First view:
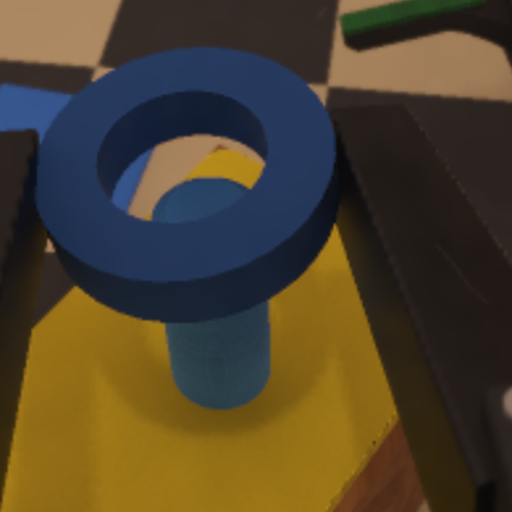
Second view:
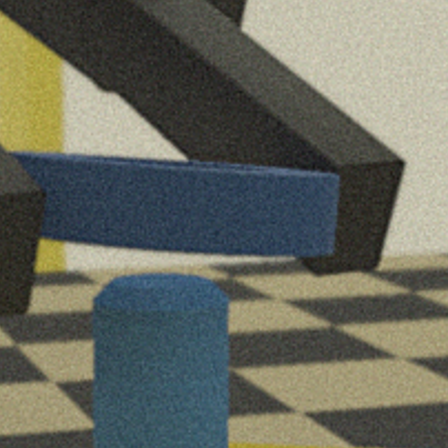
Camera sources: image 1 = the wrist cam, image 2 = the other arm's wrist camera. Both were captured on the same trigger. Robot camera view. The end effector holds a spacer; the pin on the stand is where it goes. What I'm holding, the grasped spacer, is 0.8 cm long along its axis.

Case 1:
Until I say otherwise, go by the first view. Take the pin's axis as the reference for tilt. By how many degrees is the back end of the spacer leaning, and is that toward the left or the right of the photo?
5°, toward the left.
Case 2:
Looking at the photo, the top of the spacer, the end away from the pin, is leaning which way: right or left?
left
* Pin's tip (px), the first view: (207, 210)
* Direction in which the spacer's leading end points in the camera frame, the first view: [0.19, 0.71, 0.68]
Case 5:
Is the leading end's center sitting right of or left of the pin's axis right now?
Left
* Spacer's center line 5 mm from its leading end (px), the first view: (185, 171)
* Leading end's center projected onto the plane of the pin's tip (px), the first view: (194, 219)
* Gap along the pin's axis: 4.2 mm
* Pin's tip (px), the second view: (160, 280)
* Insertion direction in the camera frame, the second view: [0.00, 0.99, 0.15]
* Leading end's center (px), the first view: (192, 197)
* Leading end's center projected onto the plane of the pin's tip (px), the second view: (168, 277)
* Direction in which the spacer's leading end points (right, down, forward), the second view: [-0.07, 0.99, 0.09]
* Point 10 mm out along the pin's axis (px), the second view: (160, 188)
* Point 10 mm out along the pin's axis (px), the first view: (202, 157)
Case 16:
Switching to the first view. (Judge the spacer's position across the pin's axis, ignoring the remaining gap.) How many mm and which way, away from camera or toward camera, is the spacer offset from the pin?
1.2 mm toward the camera.
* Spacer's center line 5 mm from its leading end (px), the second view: (171, 194)
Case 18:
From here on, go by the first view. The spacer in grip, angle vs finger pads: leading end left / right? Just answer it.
Right
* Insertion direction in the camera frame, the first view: [0.10, 0.73, 0.68]
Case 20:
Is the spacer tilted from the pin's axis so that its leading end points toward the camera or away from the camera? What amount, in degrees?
1° away
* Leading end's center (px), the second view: (168, 239)
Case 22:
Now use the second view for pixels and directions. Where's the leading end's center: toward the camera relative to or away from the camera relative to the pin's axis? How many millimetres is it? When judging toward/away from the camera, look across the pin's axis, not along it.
1.9 mm away
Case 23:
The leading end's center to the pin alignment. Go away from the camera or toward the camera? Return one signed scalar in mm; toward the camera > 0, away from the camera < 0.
1.9
